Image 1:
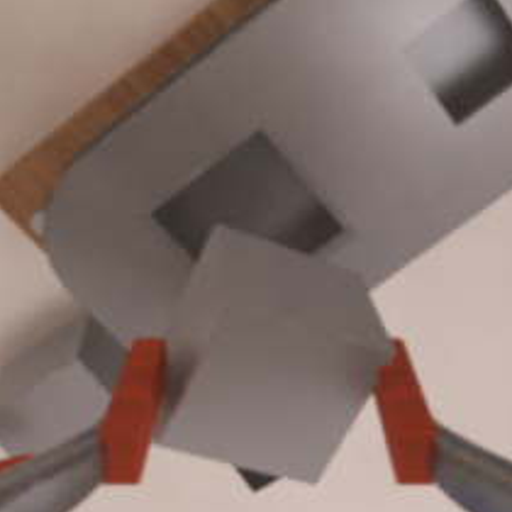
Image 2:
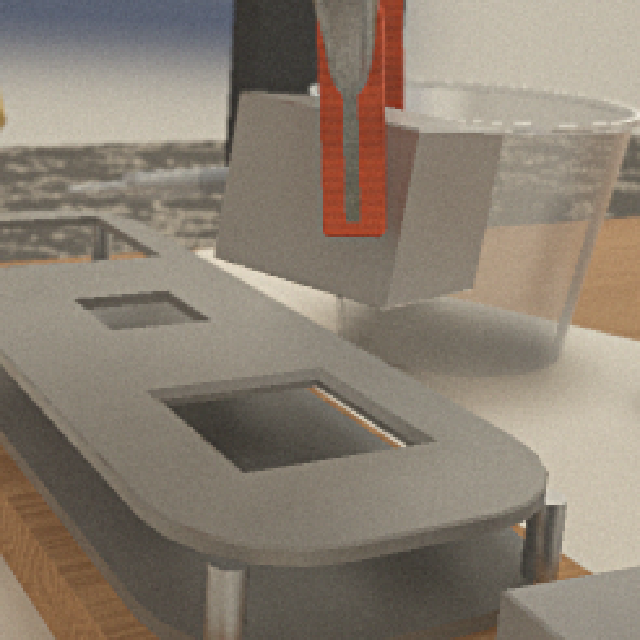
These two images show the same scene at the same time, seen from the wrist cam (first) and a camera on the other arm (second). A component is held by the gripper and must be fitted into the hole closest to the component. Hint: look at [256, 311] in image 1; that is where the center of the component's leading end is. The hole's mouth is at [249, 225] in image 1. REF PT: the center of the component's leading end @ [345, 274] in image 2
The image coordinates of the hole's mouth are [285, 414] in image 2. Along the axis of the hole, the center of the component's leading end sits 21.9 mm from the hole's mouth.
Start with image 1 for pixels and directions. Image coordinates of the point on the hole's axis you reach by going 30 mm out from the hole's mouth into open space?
[257, 296]
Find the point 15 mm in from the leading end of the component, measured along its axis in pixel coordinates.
[268, 365]
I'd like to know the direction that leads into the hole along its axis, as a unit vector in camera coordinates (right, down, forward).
[-0.07, -0.32, 0.95]
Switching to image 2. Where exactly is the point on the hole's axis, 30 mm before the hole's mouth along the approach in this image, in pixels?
[299, 214]
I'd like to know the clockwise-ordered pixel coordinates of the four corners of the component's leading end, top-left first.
[213, 258], [313, 245], [472, 290], [385, 311]
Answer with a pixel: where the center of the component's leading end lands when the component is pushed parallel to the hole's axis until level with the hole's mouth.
[334, 420]
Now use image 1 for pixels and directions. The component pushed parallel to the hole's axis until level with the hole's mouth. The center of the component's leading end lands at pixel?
[250, 258]
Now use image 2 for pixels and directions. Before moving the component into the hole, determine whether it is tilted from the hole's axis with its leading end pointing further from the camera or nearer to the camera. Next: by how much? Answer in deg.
4° nearer
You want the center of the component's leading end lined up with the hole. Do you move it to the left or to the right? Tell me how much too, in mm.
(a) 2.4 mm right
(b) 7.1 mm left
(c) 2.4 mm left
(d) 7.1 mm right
b
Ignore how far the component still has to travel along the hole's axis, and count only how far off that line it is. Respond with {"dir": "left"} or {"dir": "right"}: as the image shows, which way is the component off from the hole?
{"dir": "right"}
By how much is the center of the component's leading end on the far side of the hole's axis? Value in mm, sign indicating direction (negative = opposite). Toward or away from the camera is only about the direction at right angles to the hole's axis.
-0.6
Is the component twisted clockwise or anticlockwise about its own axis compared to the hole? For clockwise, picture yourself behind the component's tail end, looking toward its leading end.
Anticlockwise
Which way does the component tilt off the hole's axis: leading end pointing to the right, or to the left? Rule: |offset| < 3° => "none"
Left
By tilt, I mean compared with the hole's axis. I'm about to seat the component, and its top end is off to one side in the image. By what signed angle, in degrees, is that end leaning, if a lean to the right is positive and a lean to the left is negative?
6°
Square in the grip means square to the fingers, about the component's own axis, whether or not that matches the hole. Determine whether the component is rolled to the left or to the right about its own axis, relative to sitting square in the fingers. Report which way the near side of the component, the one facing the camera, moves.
Left
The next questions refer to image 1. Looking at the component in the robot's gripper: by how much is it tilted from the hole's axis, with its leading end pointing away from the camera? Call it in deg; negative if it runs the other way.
-6
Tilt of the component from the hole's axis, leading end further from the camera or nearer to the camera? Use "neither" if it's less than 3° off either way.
Nearer
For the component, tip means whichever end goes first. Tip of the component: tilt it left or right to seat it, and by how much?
Right by 4°
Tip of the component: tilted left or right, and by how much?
Left by 4°
